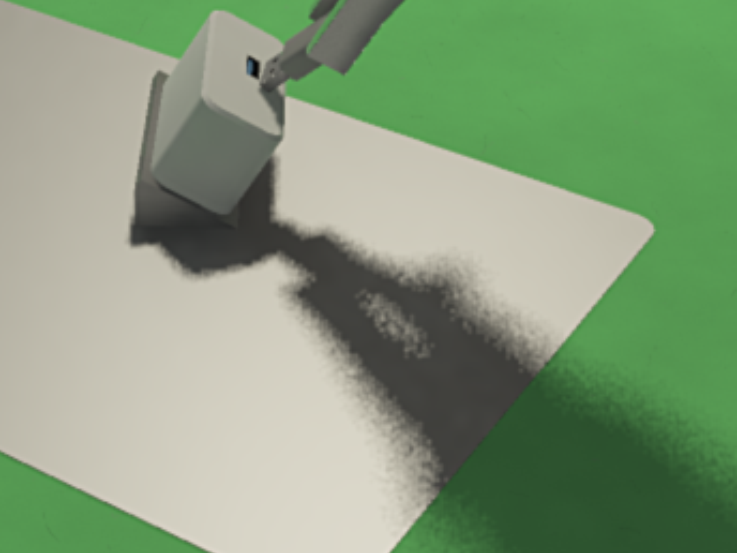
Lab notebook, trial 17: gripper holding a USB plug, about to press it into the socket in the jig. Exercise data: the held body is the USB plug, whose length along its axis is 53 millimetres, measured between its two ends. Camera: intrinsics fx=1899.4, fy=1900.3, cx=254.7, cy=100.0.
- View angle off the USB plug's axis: 53.7 deg
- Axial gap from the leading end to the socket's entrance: 2.1 mm
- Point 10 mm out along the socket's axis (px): [268, 45]
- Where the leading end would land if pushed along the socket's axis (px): [263, 82]
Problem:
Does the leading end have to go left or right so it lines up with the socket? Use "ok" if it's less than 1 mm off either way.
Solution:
Left
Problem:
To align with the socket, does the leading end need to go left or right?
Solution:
Left
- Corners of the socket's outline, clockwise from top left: [247, 54], [260, 61], [259, 80], [245, 73]
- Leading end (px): [266, 77]
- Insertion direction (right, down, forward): [-0.51, 0.73, 0.45]
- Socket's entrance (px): [253, 67]
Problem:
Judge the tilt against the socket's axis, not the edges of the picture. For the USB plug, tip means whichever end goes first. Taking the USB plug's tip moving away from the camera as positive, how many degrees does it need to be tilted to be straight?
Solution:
-12.1°
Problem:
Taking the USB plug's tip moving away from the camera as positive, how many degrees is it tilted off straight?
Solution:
12.1°
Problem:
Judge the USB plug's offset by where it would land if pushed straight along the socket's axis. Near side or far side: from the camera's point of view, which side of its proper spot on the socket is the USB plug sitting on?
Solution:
Near side
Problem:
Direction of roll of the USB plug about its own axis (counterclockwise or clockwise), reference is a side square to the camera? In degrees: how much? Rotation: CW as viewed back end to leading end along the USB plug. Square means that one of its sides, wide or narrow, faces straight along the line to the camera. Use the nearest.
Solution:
Hard to tell from this view: somewhere between 13.0 deg counterclockwise and 41.0 deg counterclockwise. I'd look again from closer, or from another side.
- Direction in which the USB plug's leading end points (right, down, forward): [-0.67, 0.44, 0.60]
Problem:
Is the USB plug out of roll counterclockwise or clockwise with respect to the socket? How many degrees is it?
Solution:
Hard to tell from this view: somewhere between 6.0 deg clockwise and 22.0 deg counterclockwise. I'd look again from closer, or from another side.
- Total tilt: 20.8 deg
